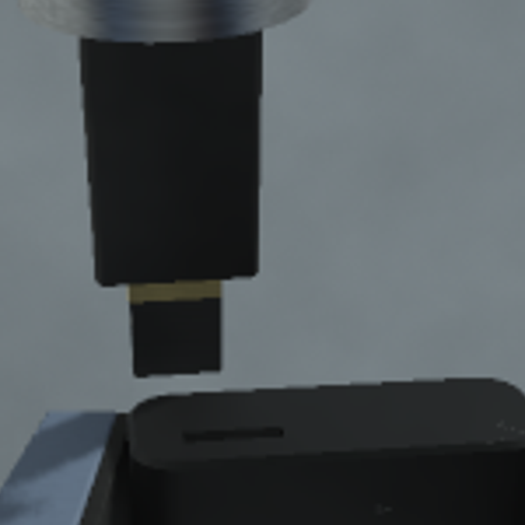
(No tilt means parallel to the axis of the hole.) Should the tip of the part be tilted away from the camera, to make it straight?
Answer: No
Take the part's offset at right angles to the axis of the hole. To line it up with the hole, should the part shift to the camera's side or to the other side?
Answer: the camera's side
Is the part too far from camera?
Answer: Yes
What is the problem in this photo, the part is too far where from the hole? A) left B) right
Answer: A
